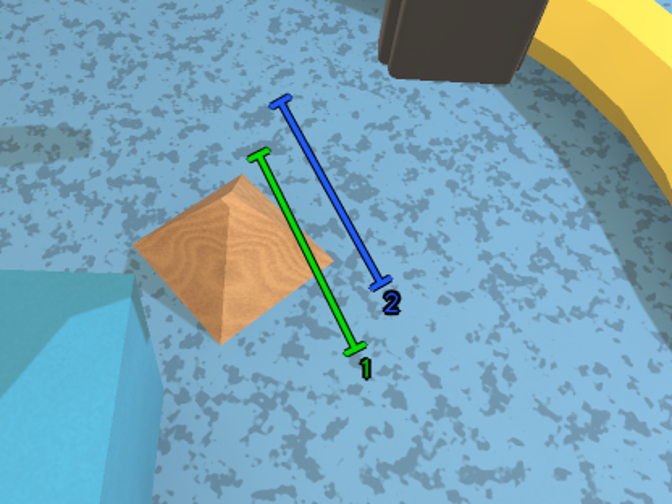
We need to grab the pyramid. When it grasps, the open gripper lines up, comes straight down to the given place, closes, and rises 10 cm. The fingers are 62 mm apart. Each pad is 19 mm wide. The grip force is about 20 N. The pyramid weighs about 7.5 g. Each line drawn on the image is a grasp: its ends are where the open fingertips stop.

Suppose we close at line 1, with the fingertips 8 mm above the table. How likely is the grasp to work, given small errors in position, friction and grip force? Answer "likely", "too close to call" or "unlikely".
unlikely
